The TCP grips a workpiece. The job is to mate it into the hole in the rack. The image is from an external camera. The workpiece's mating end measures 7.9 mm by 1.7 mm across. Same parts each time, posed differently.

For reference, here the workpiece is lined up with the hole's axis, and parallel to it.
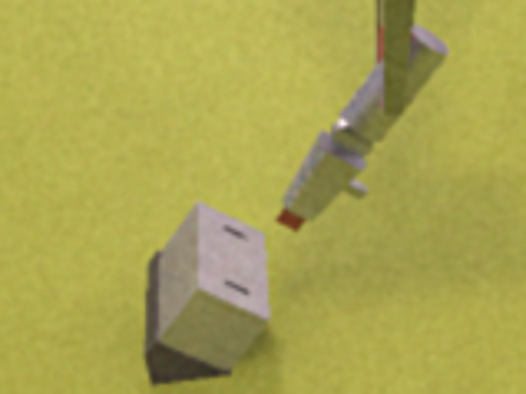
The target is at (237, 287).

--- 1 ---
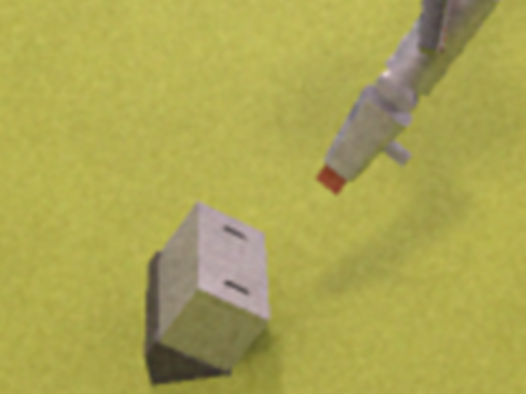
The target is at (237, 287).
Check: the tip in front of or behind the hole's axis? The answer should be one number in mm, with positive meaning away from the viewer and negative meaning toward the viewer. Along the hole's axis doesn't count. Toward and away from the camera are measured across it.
-15.7
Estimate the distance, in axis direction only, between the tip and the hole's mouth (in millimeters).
53.6 mm

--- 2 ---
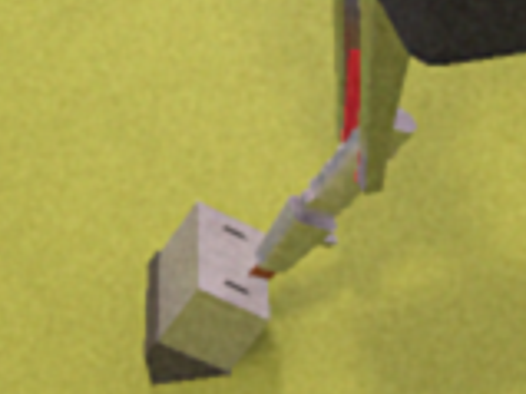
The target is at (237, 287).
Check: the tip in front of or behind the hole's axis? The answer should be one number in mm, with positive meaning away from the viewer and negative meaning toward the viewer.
1.9
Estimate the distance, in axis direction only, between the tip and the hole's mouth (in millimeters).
6.6 mm

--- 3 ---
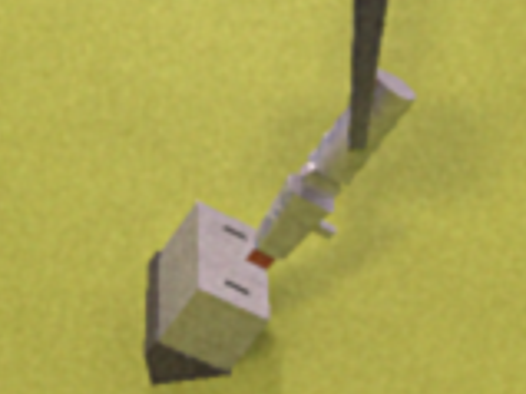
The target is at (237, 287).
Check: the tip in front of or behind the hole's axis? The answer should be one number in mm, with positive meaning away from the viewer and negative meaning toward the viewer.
0.4
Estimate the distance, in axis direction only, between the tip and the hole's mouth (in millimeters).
10.3 mm

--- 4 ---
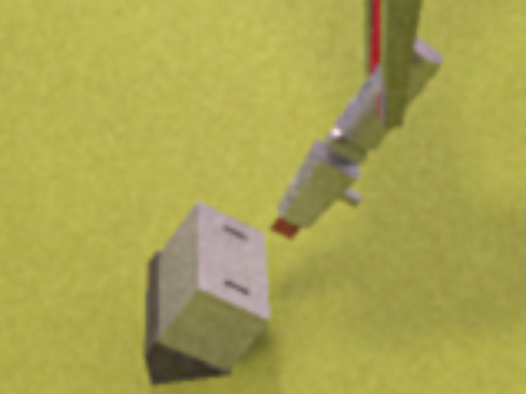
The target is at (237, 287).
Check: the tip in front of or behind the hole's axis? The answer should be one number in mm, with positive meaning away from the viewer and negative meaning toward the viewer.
-0.2
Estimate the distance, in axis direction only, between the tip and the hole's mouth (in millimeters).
24.3 mm

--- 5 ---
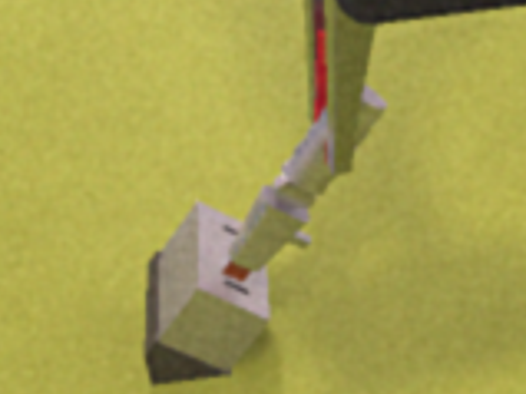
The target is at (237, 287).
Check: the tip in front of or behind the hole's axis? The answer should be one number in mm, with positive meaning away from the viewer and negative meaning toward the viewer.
-1.5
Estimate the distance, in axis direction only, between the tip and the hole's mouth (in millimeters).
3.0 mm
